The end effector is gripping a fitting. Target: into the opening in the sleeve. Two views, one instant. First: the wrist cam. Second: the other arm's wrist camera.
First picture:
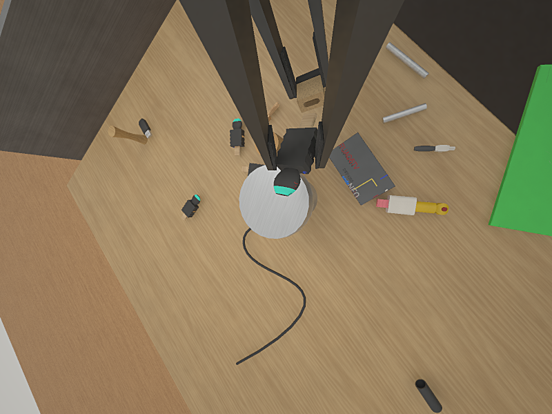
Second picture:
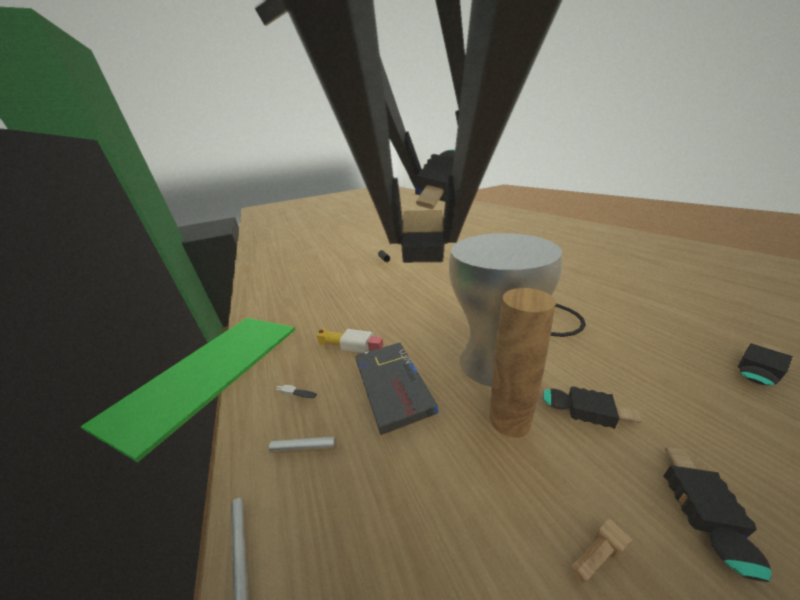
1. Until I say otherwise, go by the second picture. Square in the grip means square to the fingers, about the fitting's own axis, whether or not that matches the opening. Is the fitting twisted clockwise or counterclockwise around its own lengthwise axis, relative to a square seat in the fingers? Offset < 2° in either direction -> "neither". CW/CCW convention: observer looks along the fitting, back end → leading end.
Counterclockwise

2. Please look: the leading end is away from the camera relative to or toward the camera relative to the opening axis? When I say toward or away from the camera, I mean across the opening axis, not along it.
Toward

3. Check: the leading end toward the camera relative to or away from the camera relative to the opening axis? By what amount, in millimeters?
Toward, 1 mm

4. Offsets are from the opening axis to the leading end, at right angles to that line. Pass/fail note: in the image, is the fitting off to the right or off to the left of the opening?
Off to the right

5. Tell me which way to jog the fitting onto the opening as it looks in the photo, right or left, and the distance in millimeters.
Left, 1 millimeter

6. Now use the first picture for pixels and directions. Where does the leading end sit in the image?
[310, 114]

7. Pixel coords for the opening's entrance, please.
[311, 102]

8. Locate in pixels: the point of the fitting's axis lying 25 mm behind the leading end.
[298, 147]

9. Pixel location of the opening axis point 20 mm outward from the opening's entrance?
[312, 125]

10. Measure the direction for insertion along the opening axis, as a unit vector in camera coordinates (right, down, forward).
[0.01, -0.94, 0.33]

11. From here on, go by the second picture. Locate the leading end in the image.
[424, 205]

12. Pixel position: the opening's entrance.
[422, 220]

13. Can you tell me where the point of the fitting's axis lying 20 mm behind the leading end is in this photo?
[437, 184]

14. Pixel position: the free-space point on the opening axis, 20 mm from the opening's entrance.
[422, 197]

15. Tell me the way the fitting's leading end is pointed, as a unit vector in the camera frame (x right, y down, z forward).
[-0.40, 0.74, -0.54]

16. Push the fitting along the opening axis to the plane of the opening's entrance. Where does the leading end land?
[425, 218]

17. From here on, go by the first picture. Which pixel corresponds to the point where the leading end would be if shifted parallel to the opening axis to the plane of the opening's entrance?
[309, 102]

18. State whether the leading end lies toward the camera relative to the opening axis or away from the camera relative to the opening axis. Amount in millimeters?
Toward, 1 mm

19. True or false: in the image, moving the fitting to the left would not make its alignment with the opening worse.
False
